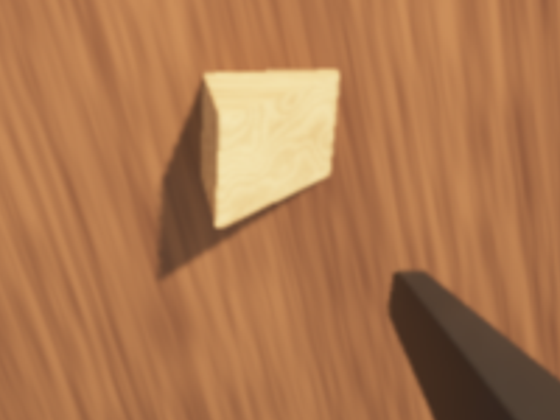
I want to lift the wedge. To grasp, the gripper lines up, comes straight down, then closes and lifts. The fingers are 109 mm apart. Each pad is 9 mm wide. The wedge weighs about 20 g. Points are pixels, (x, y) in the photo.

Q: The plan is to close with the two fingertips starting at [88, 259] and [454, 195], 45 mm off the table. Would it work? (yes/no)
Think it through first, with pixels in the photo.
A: Way in: clear.
Between the pads: nothing. They close 8 mm short of it.
Answer: no
